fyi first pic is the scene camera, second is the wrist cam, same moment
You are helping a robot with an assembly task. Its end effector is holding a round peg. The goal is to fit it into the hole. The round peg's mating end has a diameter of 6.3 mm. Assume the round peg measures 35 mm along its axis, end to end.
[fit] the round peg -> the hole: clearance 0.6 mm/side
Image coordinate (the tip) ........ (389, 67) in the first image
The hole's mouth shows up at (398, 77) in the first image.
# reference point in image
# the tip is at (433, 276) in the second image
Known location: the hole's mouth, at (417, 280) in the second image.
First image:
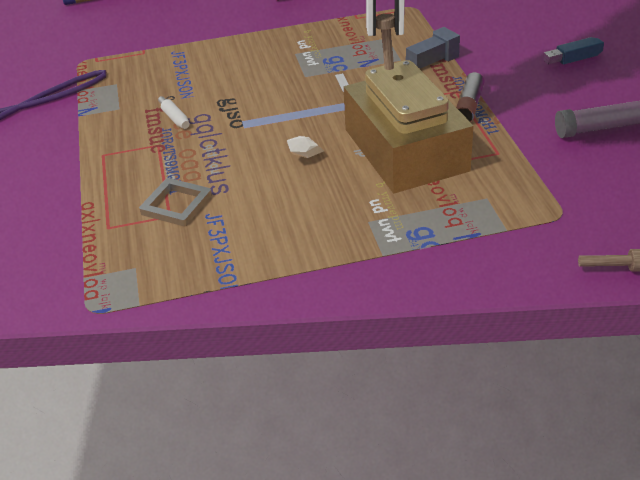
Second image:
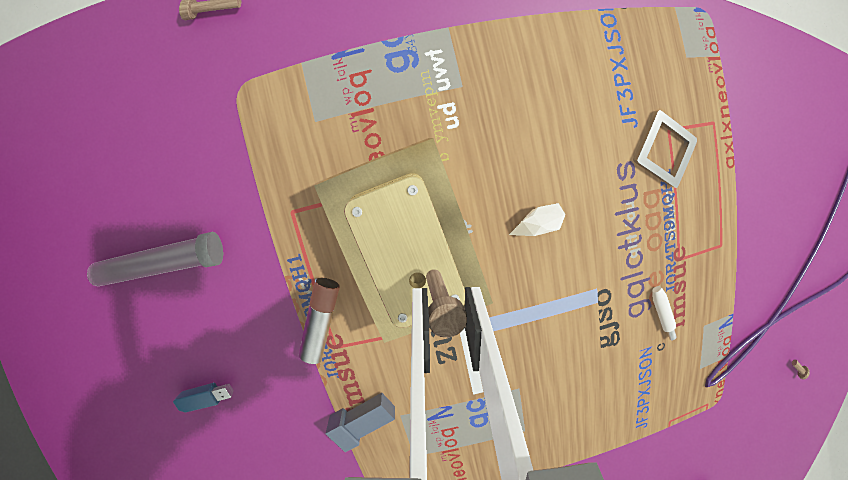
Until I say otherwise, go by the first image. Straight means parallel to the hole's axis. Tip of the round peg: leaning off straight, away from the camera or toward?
Toward

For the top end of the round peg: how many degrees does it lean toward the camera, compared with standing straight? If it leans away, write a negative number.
-6°

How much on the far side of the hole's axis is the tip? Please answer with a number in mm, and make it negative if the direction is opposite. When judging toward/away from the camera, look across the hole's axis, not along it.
-6.0

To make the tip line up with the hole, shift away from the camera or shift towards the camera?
away
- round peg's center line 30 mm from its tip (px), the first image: (385, 24)
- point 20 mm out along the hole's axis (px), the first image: (398, 50)
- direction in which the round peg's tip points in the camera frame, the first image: [0.13, 0.81, 0.57]
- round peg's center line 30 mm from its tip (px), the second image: (446, 314)
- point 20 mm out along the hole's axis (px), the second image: (419, 298)
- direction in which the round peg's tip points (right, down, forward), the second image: [-0.12, -0.34, 0.93]
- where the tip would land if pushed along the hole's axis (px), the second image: (431, 268)
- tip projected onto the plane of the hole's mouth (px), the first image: (389, 82)

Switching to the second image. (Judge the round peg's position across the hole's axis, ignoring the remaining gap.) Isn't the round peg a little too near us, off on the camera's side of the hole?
Yes
